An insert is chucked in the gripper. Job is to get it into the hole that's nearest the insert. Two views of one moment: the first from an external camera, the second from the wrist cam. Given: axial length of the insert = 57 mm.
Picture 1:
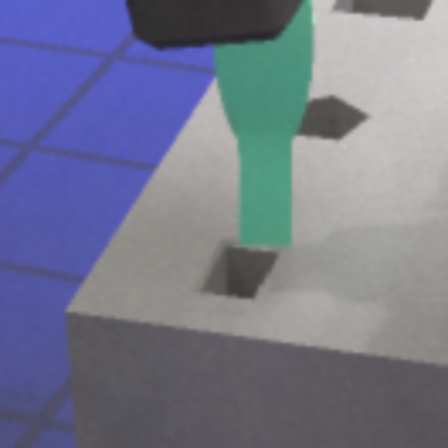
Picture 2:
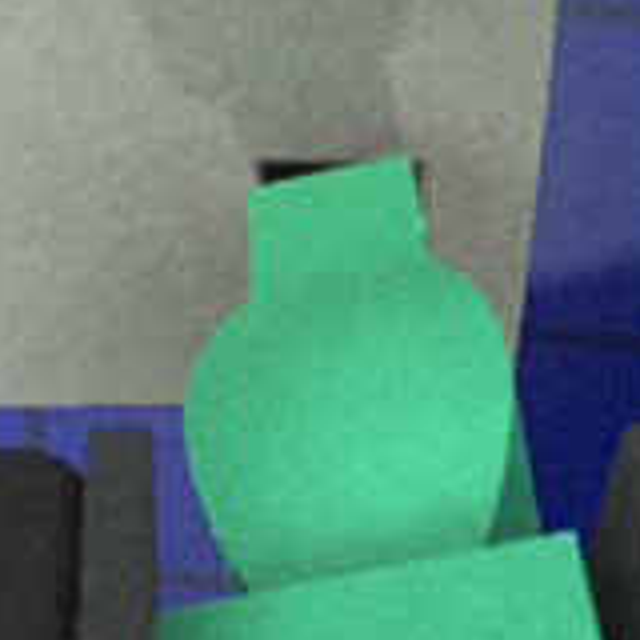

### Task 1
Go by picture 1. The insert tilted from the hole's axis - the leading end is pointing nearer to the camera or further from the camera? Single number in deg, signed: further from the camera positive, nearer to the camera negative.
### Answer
-1.5

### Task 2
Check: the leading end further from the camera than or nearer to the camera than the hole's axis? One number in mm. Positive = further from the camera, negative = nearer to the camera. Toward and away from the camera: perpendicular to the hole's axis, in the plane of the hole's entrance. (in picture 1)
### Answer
-0.1

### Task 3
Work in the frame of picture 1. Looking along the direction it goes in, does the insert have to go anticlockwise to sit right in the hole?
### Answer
No
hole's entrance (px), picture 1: (238, 268)
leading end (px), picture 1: (266, 224)
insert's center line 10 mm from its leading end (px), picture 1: (265, 125)
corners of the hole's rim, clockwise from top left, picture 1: (225, 241), (277, 248), (252, 296), (198, 289)
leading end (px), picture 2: (338, 208)
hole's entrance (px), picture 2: (341, 207)
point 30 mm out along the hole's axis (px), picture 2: (403, 582)
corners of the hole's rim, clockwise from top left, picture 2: (263, 166), (423, 166), (417, 248), (261, 248)
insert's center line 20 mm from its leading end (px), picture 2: (364, 447)
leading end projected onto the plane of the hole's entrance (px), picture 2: (330, 165)
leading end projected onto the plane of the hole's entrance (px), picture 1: (267, 268)

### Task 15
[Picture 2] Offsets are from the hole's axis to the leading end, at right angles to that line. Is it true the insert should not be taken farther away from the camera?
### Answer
No

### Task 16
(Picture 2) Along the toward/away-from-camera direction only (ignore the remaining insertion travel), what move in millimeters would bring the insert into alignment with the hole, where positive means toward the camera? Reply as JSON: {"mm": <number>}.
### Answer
{"mm": -2.7}
